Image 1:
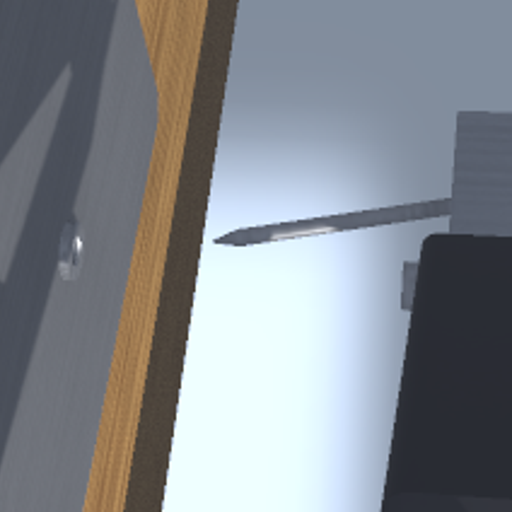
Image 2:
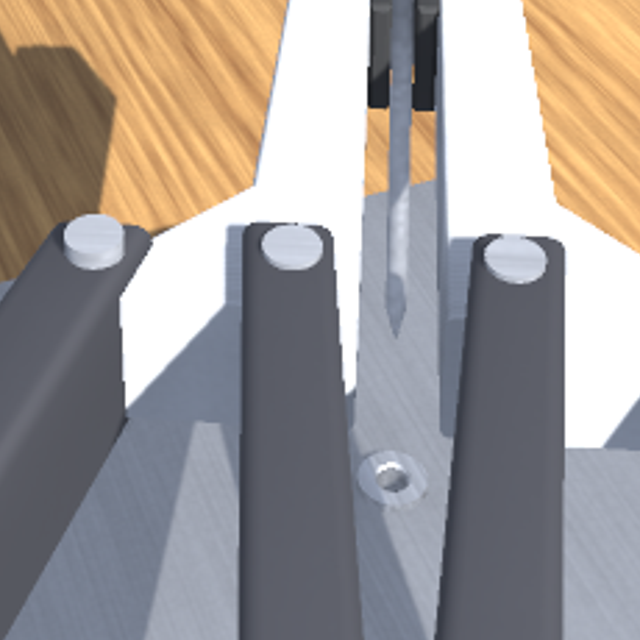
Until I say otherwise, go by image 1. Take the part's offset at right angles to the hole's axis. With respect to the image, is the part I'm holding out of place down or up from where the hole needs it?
up
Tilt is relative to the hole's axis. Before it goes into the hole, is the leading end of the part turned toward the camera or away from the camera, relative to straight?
toward
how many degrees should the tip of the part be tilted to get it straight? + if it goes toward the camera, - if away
-15°
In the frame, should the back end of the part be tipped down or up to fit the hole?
down
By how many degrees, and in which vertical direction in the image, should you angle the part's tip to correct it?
11° up
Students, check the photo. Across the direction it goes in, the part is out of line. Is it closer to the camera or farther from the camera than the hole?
Farther
